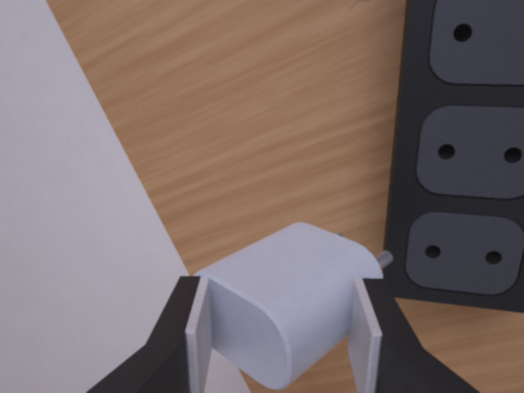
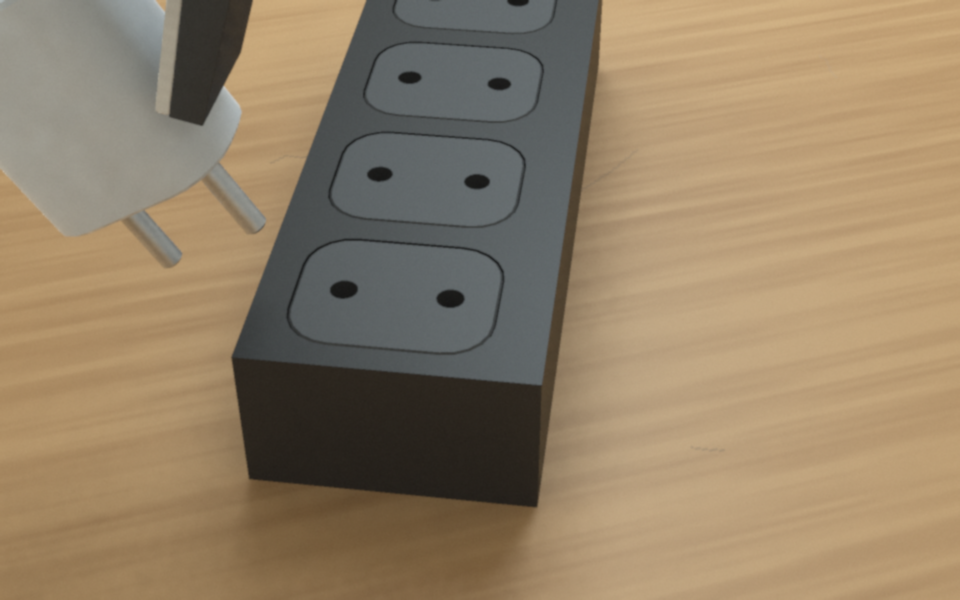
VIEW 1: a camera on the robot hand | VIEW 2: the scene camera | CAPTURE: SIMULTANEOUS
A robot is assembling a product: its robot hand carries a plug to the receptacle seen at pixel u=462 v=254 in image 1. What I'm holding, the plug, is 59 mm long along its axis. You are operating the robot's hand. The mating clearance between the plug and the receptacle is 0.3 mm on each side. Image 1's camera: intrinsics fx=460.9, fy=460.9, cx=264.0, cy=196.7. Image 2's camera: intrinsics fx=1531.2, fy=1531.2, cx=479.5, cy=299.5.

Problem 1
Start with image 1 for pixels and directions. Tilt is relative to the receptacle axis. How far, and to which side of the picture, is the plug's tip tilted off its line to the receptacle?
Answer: 30° to the right
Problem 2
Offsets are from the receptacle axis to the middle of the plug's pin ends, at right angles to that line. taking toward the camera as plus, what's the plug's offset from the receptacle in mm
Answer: +8.9 mm
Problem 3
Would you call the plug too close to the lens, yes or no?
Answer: Yes
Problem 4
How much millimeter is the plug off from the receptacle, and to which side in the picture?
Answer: 31.6 mm to the left
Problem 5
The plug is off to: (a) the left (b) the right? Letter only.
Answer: a
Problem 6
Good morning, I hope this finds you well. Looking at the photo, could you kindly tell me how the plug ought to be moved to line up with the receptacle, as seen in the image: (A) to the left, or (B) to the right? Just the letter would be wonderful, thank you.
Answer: B
